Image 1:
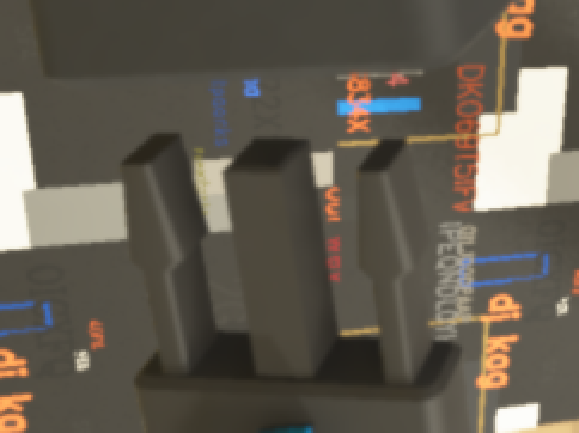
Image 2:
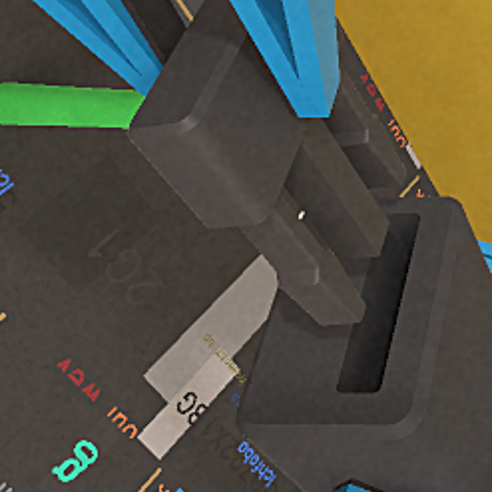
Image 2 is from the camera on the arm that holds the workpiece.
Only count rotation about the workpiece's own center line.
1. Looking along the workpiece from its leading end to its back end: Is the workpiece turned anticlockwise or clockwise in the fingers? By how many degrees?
1 degree anticlockwise

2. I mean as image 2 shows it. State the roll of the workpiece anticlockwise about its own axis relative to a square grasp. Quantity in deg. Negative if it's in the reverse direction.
-1

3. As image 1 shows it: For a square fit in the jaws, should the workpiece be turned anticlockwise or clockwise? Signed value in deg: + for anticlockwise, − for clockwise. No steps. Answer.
-1
